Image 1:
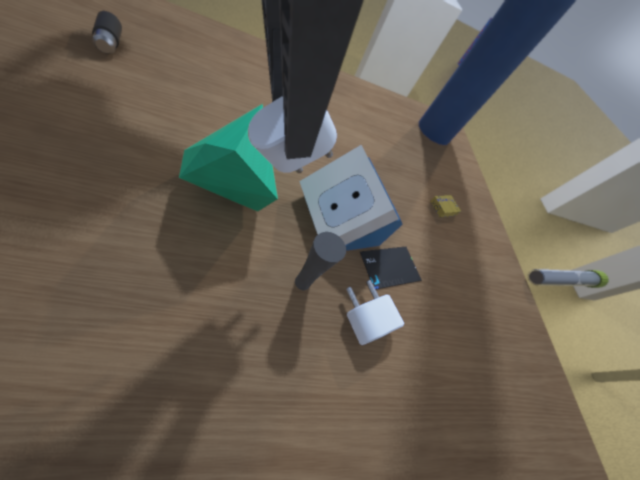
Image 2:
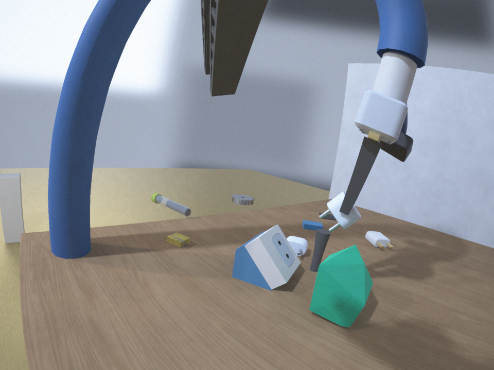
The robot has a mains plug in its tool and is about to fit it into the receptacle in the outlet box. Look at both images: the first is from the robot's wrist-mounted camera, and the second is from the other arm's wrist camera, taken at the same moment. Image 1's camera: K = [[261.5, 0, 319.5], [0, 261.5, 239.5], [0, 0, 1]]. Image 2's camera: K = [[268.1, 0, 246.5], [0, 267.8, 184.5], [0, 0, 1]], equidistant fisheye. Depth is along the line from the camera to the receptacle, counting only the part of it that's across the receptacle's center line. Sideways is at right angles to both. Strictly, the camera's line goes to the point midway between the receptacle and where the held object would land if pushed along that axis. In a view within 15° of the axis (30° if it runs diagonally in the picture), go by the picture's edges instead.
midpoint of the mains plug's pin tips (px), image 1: (314, 162)
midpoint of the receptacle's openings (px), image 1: (344, 200)
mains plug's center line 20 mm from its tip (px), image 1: (300, 142)
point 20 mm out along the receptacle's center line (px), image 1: (335, 189)
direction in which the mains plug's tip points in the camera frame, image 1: [0.34, 0.24, 0.91]
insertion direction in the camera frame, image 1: [0.42, 0.26, 0.87]
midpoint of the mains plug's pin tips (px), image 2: (324, 224)
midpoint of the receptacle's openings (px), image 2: (283, 249)
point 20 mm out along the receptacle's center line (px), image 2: (297, 242)
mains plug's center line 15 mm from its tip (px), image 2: (335, 216)
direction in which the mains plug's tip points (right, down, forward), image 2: [-0.72, 0.60, 0.35]
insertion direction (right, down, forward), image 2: [-0.74, 0.53, 0.41]
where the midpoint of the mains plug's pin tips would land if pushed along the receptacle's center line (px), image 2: (283, 247)
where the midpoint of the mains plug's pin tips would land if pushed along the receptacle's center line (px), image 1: (348, 202)
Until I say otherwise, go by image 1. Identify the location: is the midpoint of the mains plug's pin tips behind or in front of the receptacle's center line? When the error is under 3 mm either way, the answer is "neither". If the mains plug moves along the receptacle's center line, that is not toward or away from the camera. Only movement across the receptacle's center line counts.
in front
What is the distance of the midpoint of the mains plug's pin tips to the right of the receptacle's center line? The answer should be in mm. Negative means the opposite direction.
1.2
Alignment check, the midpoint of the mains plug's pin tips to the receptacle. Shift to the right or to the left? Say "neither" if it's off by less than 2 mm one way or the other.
neither
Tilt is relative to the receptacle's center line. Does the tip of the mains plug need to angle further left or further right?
Further right
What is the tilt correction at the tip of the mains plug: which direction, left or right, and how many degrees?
Right, 3.4°
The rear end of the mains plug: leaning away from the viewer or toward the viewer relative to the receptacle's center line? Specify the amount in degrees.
4.3° toward
